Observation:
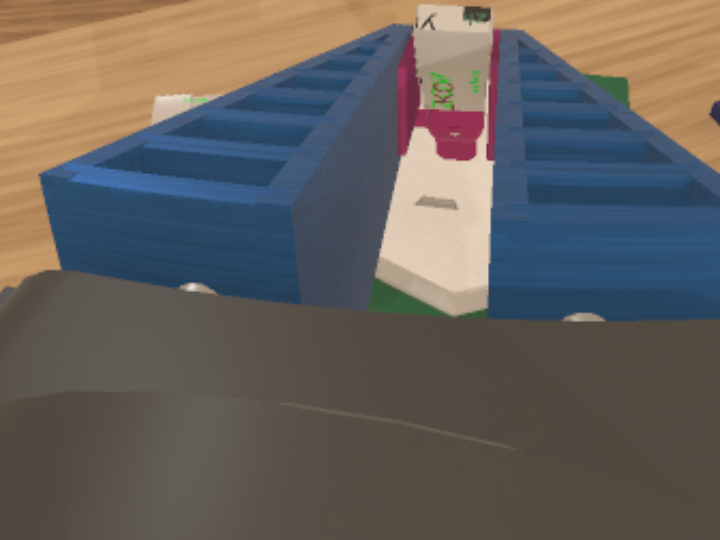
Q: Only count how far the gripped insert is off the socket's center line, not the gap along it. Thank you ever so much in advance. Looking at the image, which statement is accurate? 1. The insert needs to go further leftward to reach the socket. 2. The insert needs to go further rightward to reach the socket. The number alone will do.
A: 1
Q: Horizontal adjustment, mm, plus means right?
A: -5 mm
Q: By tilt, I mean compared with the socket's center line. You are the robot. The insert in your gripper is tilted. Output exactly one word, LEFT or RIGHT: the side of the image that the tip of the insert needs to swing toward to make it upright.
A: LEFT
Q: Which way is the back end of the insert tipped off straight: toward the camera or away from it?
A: The back end is tipped toward the camera.
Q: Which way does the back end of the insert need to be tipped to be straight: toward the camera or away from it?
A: The back end needs to be tipped away from the camera.
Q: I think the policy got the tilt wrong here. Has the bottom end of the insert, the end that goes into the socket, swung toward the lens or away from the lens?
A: away
